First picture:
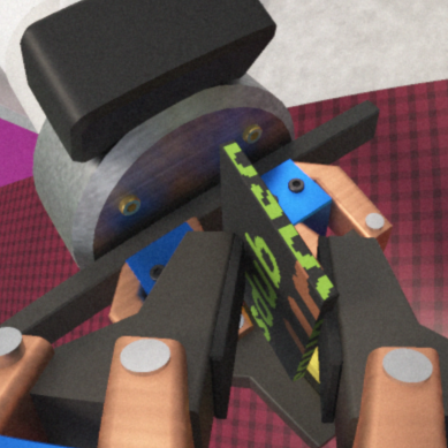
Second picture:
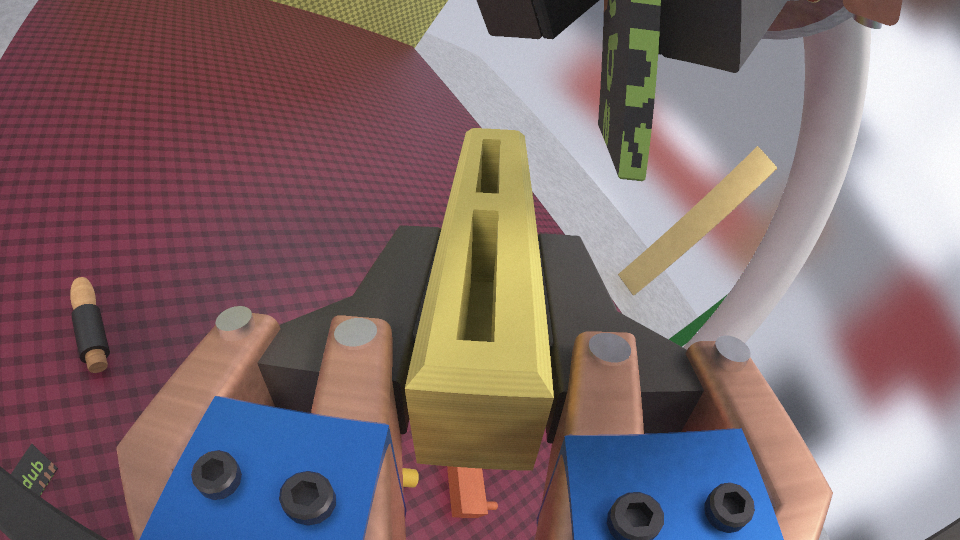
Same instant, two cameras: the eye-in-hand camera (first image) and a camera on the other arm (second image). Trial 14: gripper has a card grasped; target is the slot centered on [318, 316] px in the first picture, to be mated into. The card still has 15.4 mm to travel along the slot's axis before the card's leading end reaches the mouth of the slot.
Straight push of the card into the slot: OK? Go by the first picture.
No. Tilt the card's rear end 6.4° left and 4.1° to the far side, pivoting on its leading end. Twist it 8.4° counterclockwise, as seen from its rear end. Move the card 10.4 mm right and 7.7 mm to the far side. Then guide it straight in.
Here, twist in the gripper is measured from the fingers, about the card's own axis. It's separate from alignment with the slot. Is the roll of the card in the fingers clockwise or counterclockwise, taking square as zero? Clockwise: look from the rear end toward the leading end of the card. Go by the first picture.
counterclockwise
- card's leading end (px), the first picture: [262, 319]
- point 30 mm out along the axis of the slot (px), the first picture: [323, 228]
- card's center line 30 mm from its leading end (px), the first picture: [273, 221]
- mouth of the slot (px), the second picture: [481, 262]
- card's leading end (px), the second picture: [615, 146]
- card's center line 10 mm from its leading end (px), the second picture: [622, 48]
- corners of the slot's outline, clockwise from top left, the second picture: [473, 209], [498, 210], [494, 342], [456, 339]
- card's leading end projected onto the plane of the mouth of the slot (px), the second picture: [590, 269]
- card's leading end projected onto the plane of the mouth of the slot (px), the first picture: [267, 353]
